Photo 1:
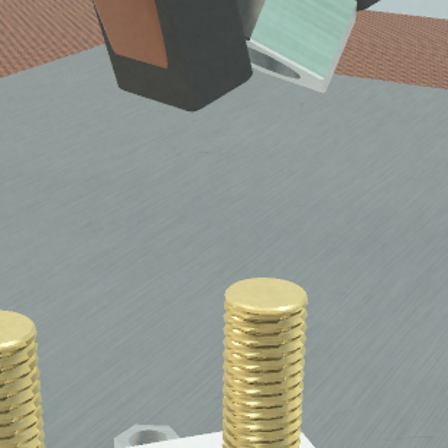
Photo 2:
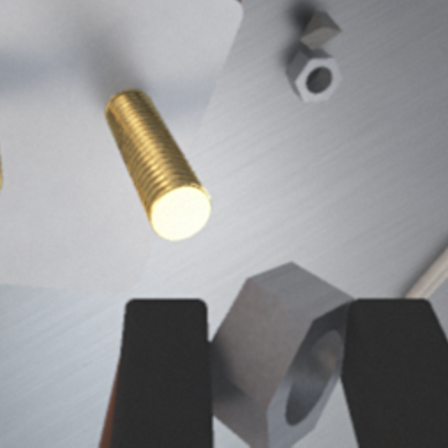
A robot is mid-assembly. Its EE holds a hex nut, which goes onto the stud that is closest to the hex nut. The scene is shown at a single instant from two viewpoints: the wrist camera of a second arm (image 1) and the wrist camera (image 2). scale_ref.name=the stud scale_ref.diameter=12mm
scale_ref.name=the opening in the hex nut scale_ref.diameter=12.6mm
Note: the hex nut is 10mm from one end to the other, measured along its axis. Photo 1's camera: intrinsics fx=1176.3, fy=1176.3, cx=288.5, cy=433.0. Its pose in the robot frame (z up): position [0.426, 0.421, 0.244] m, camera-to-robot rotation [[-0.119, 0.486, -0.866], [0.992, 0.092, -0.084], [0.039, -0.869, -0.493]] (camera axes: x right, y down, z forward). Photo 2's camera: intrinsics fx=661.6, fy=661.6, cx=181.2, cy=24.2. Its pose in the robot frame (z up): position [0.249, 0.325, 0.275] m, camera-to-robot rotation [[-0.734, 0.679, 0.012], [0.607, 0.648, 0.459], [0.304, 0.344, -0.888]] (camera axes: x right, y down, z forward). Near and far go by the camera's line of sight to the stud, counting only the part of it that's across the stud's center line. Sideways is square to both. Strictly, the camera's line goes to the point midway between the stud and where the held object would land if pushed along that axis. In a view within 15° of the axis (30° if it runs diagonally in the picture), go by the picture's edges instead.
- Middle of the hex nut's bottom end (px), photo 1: [255, 57]
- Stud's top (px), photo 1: [266, 292]
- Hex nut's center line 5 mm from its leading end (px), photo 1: [271, 20]
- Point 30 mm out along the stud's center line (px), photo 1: [273, 74]
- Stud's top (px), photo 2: [181, 213]
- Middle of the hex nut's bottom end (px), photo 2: [250, 333]
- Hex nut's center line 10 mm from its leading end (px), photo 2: [312, 376]
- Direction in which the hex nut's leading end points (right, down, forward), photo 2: [-0.73, -0.26, 0.63]
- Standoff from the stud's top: 31.5 mm
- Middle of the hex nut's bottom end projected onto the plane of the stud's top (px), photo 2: [180, 199]
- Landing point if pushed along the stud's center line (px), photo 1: [250, 285]

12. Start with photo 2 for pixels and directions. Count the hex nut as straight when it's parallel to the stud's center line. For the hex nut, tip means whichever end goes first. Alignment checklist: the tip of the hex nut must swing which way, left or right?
right

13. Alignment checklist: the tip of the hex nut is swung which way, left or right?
left

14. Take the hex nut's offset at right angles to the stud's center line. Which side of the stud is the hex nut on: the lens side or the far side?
the lens side

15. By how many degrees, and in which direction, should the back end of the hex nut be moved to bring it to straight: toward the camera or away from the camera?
13°, toward the camera

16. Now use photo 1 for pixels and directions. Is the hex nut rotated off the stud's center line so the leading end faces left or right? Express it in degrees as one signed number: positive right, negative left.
-21

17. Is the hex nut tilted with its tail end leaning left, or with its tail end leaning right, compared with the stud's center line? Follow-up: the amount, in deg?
21 degrees right

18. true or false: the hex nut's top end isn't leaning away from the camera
false

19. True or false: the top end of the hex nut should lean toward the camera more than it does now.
True

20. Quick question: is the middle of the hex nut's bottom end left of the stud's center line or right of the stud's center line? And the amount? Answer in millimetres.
2.3 mm left

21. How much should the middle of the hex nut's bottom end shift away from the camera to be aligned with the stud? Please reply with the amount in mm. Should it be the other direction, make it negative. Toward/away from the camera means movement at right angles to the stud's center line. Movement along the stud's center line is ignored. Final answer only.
-2.2

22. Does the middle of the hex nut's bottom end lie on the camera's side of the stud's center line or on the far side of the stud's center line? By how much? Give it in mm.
2.2 mm to the far side
